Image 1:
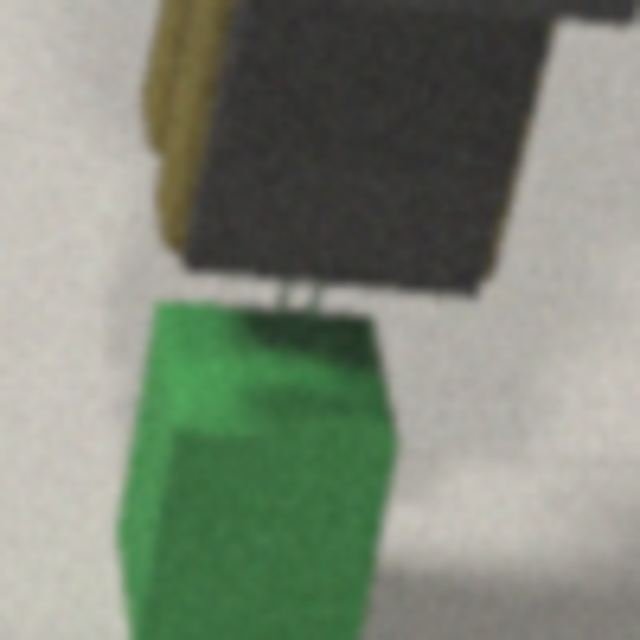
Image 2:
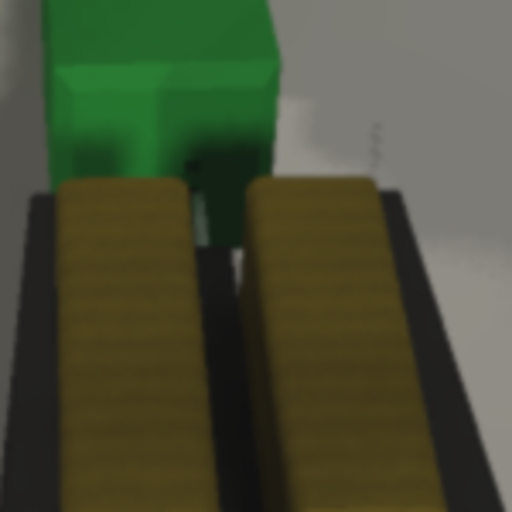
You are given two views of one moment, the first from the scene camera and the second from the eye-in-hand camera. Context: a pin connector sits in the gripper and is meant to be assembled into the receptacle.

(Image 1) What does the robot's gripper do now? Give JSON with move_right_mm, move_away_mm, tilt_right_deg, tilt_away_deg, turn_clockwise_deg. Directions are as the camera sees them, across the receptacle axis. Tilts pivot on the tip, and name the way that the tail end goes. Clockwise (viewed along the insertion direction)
{"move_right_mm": -0.1, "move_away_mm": 0.0, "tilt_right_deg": -2, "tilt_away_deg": 2, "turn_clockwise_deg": 0}
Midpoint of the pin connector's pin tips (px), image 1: [295, 311]
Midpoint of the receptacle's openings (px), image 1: [288, 344]
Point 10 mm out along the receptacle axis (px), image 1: [308, 238]
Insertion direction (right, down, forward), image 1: [-0.10, 0.87, 0.48]
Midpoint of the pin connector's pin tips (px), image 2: [196, 211]
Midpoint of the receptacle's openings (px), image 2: [192, 181]
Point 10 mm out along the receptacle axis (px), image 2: [207, 275]
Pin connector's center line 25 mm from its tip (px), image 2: [224, 487]
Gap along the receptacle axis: 3.1 mm
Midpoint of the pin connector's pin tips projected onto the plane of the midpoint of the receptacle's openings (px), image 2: [192, 182]
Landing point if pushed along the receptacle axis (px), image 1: [289, 344]
